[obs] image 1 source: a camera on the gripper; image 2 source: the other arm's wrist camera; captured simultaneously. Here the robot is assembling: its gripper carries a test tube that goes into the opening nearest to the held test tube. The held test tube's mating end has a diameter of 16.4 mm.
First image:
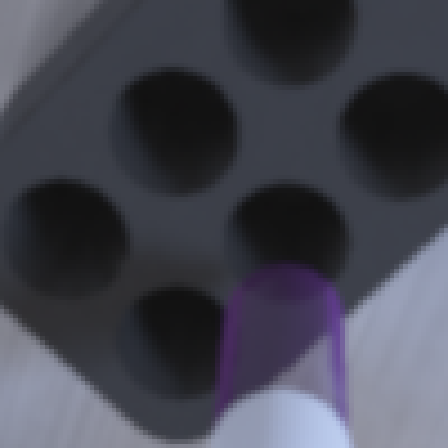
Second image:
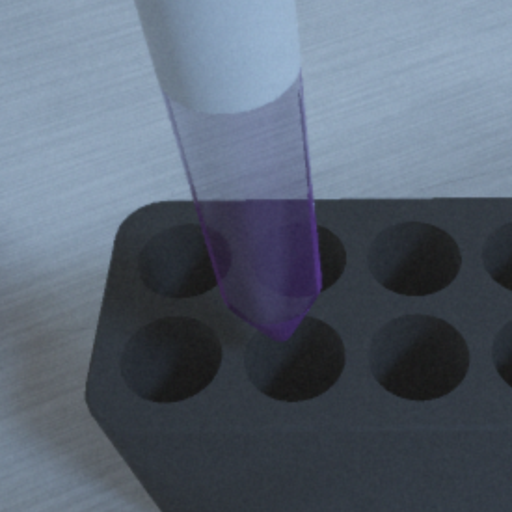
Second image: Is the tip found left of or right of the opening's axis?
Left

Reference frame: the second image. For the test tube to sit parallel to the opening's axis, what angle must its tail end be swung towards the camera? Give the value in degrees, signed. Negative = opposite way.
0
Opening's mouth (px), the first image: x=286, y=243
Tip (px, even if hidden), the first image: x=285, y=282
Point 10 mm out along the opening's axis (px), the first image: x=286, y=266
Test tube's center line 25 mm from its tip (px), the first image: x=283, y=349
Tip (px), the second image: x=280, y=332
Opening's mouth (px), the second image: x=294, y=357
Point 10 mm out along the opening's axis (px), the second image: x=290, y=328
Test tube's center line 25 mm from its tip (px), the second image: x=262, y=240
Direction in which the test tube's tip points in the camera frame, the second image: [0.01, 0.48, 0.88]
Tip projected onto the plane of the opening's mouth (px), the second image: x=286, y=363
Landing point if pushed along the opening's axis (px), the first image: x=286, y=256
